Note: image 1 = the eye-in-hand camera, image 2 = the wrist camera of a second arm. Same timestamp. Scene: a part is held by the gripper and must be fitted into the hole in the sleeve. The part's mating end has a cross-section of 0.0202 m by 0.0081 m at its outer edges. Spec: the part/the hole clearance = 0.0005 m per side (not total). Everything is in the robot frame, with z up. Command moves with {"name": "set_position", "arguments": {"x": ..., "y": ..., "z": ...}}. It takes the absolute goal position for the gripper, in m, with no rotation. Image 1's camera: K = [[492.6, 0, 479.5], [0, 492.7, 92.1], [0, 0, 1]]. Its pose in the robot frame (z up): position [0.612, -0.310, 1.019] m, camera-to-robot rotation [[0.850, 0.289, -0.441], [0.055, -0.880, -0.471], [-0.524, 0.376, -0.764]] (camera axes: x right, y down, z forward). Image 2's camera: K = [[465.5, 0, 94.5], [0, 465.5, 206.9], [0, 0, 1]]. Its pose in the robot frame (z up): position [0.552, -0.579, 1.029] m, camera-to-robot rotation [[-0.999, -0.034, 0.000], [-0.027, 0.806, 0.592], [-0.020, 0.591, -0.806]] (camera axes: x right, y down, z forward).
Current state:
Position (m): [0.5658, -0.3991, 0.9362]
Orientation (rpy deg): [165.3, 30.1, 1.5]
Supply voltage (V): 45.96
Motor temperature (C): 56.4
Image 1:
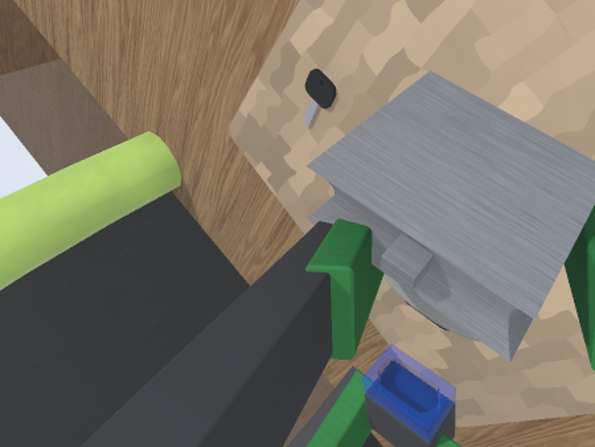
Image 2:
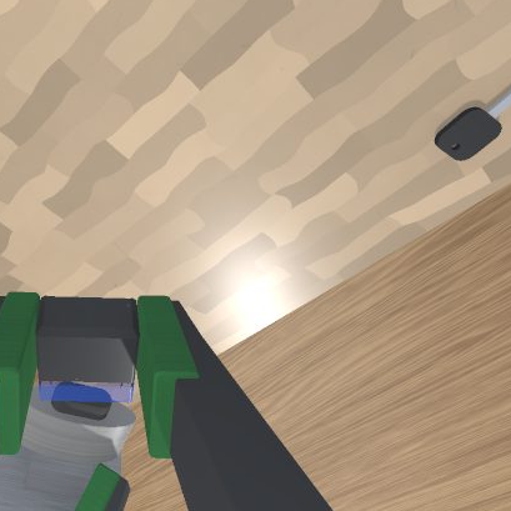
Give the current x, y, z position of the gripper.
[0.5658, -0.3991, 0.9362]
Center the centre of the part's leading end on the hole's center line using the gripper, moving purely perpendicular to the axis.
{"name": "set_position", "arguments": {"x": 0.5650, "y": -0.3996, "z": 0.9477}}
